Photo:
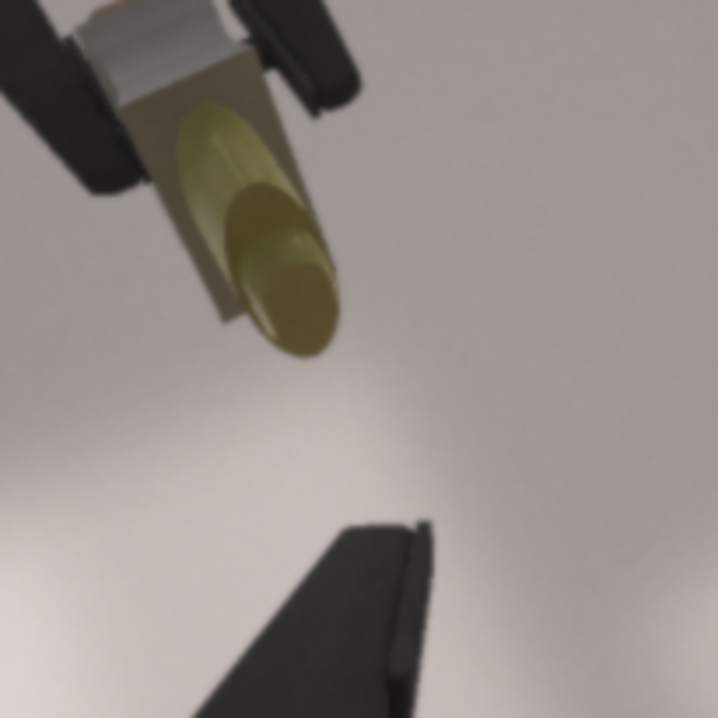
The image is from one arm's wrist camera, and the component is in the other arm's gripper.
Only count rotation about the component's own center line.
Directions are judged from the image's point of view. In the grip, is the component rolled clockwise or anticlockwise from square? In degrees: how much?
anticlockwise, 6°

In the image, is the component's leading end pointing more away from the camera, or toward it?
toward

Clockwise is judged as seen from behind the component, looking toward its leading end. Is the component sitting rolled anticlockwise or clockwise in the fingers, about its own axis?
clockwise
